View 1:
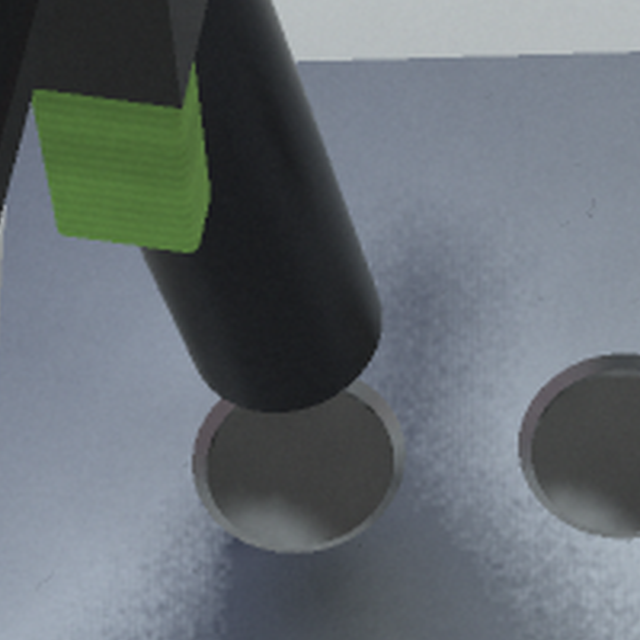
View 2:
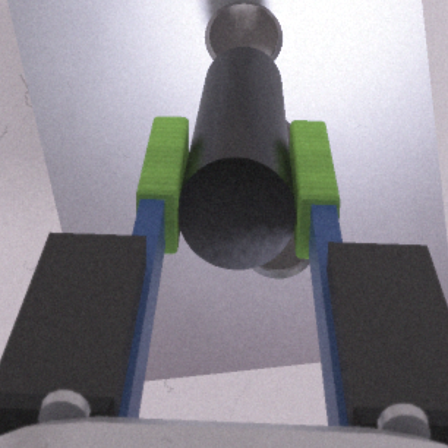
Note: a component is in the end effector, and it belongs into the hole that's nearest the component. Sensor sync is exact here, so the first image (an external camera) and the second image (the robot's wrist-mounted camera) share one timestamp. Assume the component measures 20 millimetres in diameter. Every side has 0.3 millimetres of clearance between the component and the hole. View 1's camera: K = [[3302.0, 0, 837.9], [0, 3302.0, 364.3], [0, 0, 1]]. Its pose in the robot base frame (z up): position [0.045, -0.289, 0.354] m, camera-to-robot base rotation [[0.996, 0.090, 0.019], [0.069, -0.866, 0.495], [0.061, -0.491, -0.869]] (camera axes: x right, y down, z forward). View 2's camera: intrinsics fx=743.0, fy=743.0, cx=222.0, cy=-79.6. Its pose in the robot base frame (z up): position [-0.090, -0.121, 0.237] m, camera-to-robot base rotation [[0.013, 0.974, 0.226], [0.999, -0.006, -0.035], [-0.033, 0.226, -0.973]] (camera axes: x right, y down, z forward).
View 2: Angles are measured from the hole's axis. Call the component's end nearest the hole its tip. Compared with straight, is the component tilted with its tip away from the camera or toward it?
It's tilted with its tip away from the camera.
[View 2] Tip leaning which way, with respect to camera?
Away from the camera.
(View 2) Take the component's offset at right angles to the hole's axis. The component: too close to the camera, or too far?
Too far
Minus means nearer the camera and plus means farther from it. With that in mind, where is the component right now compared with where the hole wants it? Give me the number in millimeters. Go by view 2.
+1.0 mm
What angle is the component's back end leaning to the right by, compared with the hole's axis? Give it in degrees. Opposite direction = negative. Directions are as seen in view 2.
-1
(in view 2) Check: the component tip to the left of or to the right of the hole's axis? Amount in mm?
right, 0.1 mm
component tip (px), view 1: (286, 327)
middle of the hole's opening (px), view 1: (299, 457)
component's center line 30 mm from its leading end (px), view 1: (220, 168)
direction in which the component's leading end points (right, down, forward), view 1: [0.06, 0.49, 0.87]
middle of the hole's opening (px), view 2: (243, 38)
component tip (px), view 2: (243, 84)
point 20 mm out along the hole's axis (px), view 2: (243, 66)
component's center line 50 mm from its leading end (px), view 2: (238, 168)
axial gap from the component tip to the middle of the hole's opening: 28.7 mm
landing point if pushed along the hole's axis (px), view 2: (244, 41)
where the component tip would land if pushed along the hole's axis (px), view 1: (308, 458)
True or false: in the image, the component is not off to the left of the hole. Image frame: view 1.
True
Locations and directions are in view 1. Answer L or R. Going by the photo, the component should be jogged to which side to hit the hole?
L
